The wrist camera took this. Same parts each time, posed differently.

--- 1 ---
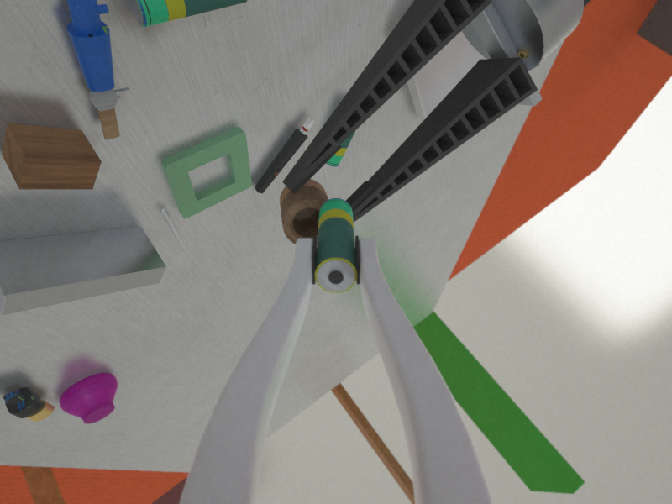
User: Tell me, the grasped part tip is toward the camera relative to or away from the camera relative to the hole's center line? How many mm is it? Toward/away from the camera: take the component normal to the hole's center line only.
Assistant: toward, 5 mm

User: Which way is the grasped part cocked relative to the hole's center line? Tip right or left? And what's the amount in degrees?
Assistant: right, 9 degrees

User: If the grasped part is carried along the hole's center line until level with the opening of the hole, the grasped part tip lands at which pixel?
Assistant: x=333, y=206

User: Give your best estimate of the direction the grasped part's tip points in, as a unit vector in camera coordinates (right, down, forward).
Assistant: [0.00, -0.50, 0.87]

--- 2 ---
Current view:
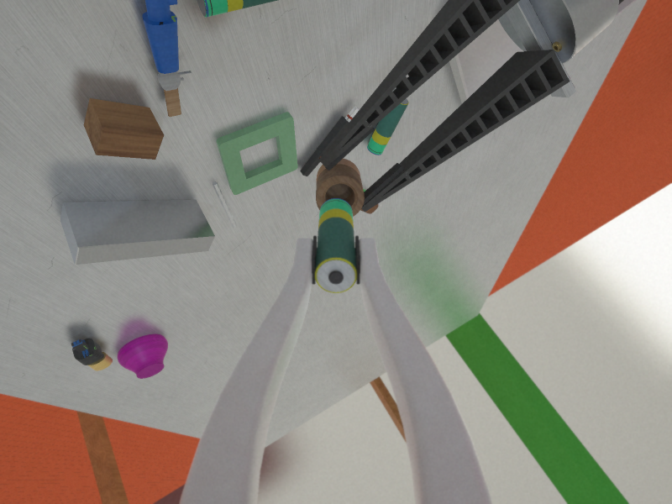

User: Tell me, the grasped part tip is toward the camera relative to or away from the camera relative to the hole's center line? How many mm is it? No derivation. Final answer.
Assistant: toward, 6 mm

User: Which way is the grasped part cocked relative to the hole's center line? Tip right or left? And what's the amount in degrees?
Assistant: right, 1 degree

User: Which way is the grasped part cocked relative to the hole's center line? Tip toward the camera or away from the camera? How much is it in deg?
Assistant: 0 degrees

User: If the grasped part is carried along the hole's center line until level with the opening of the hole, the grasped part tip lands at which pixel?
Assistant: x=334, y=187

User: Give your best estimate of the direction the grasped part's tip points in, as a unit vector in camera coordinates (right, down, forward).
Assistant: [0.00, -0.50, 0.87]

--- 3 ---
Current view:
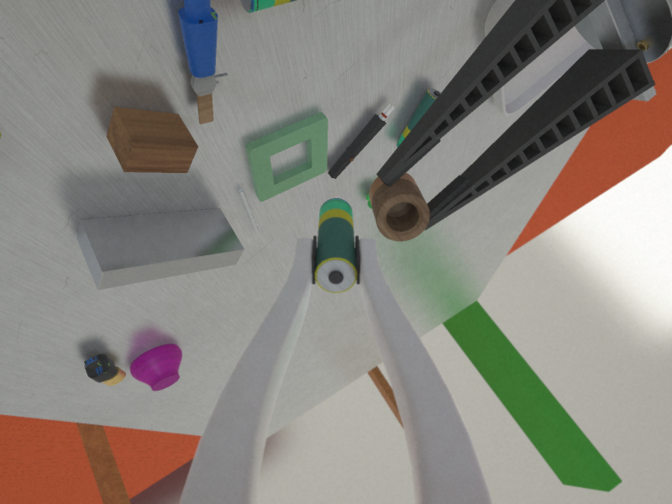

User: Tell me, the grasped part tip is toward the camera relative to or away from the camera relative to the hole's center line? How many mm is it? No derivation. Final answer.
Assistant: toward, 13 mm

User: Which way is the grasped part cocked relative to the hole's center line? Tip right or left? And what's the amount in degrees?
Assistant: right, 3 degrees

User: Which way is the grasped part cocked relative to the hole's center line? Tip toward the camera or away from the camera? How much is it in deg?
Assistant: away, 4 degrees

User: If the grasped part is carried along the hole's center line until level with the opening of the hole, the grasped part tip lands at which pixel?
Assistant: x=335, y=211

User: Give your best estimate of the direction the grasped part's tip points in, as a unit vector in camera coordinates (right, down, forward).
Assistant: [0.00, -0.50, 0.87]

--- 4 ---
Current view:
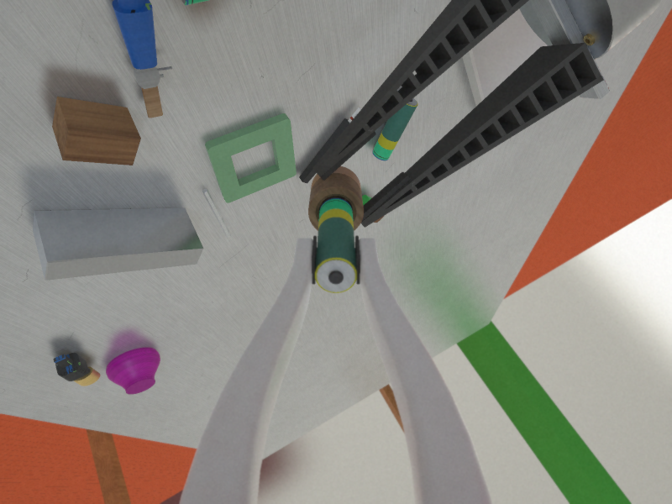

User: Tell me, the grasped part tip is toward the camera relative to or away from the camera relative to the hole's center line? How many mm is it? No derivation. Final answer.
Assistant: 0 mm

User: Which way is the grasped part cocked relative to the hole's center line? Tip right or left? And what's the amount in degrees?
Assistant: 0 degrees

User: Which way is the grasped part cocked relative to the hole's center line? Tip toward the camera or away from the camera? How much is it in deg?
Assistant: 0 degrees

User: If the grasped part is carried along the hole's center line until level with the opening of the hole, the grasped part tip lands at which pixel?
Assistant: x=335, y=212

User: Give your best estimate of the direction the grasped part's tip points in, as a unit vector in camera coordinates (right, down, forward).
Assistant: [0.00, -0.50, 0.87]

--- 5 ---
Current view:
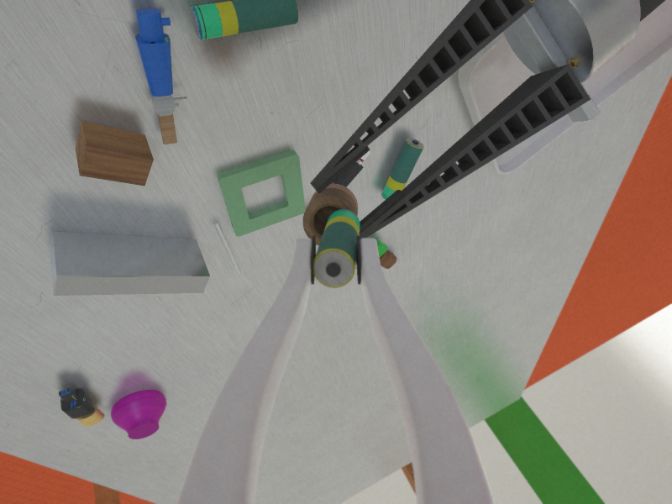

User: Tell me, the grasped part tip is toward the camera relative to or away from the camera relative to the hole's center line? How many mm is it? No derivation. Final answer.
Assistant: toward, 1 mm

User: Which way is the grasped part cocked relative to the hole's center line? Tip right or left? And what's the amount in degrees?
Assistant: right, 1 degree

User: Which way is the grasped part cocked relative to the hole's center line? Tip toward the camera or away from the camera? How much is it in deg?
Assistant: 0 degrees

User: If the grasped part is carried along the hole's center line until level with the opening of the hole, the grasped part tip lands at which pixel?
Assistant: x=343, y=223

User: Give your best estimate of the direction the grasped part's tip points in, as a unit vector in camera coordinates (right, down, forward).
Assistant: [0.08, -0.35, 0.93]

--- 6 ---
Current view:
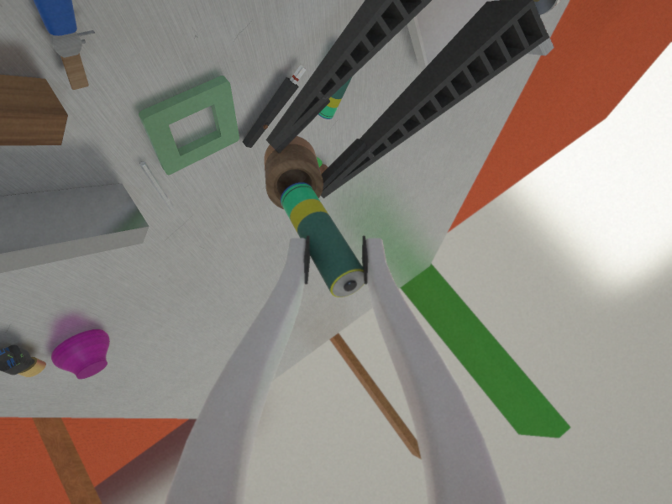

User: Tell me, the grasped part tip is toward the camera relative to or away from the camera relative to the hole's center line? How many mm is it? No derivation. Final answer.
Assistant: away, 2 mm

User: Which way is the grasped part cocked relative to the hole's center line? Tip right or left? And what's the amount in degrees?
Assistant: left, 15 degrees

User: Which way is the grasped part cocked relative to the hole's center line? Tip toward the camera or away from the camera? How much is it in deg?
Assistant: toward, 14 degrees

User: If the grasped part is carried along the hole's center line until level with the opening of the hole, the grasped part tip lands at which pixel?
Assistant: x=295, y=190

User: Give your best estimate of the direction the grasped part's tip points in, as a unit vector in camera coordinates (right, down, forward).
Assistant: [-0.42, -0.69, 0.59]

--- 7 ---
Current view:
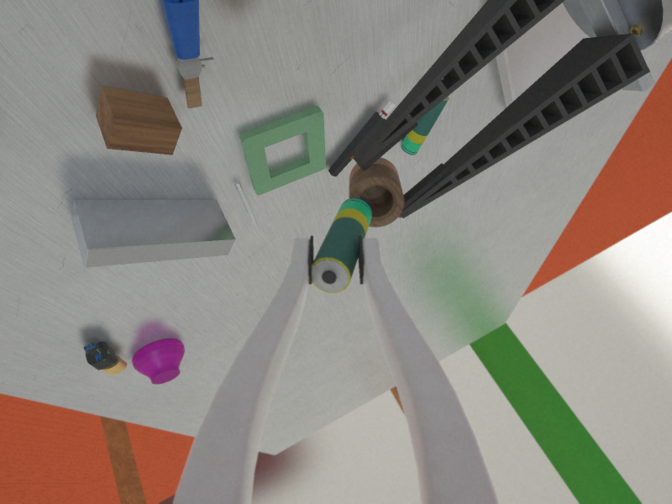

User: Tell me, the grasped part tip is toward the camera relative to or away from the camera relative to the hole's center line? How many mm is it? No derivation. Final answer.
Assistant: away, 2 mm

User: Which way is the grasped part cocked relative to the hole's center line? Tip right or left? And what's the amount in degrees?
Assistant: right, 11 degrees

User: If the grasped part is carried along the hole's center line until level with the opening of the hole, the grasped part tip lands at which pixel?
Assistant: x=355, y=208

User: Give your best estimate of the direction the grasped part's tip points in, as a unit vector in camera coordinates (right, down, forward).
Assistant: [0.21, -0.50, 0.84]

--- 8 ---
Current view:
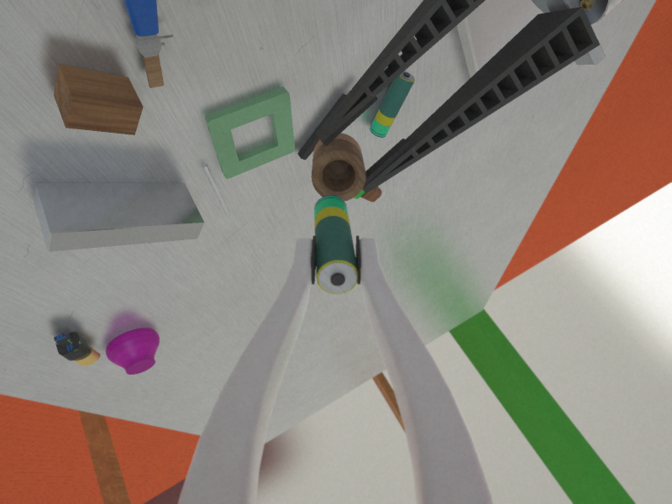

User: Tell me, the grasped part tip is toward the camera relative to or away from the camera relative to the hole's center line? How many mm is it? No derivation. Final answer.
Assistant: away, 10 mm

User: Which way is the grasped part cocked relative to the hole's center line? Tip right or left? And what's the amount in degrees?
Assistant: left, 2 degrees

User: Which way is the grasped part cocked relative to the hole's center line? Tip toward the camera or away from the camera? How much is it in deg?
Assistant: toward, 2 degrees

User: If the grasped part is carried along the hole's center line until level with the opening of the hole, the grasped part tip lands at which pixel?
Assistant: x=330, y=199

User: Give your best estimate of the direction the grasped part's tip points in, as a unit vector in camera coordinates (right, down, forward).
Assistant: [-0.06, -0.54, 0.84]
